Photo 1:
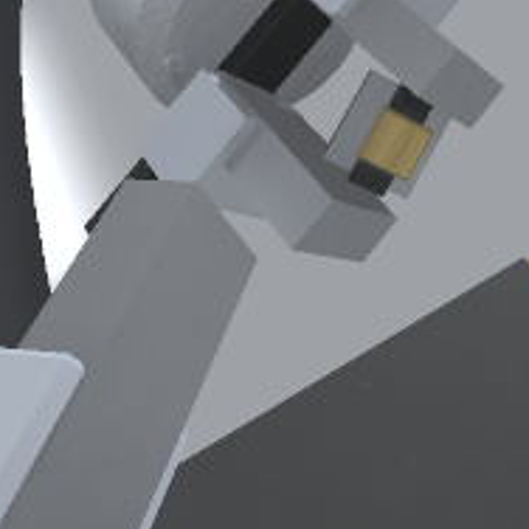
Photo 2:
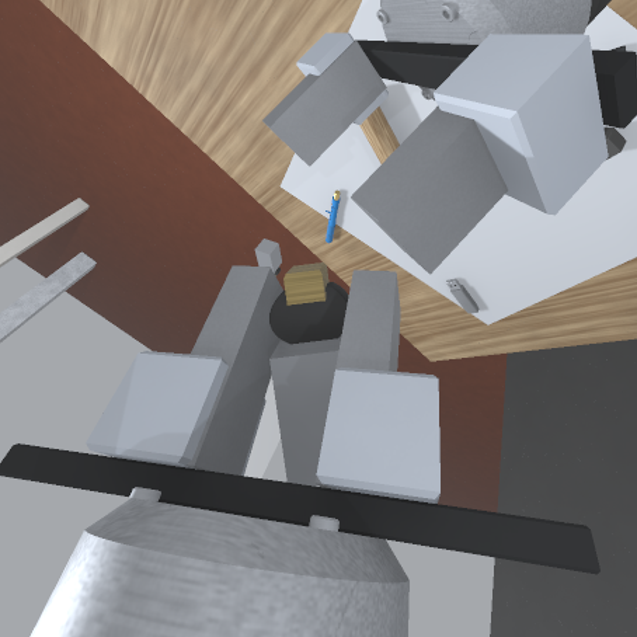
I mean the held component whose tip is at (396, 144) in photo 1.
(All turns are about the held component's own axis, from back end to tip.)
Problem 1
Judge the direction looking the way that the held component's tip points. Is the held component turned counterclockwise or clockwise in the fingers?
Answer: Clockwise
